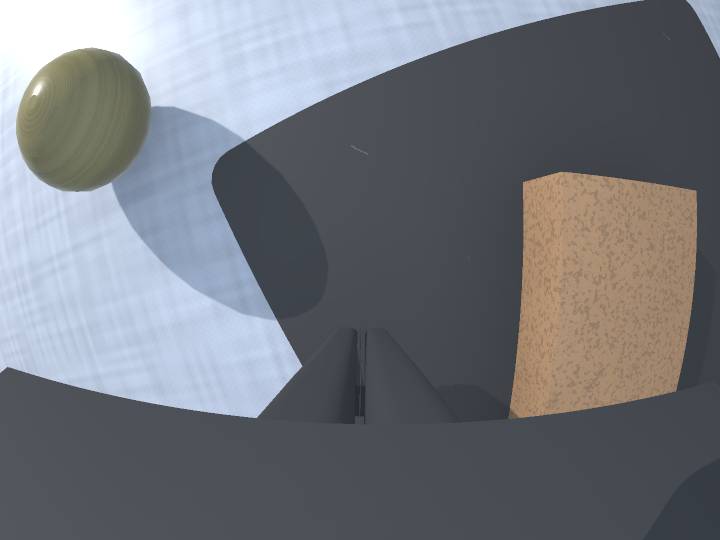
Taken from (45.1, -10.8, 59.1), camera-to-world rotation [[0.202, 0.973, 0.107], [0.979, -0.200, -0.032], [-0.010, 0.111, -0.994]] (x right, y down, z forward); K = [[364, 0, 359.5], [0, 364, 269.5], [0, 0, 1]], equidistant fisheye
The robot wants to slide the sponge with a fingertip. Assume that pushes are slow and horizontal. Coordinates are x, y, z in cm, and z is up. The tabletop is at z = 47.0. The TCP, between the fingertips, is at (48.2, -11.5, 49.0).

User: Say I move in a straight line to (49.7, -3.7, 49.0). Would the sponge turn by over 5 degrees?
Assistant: No

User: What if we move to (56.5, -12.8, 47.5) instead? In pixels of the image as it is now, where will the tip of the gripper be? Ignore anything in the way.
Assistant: (372, 515)

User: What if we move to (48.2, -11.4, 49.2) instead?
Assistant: (364, 342)
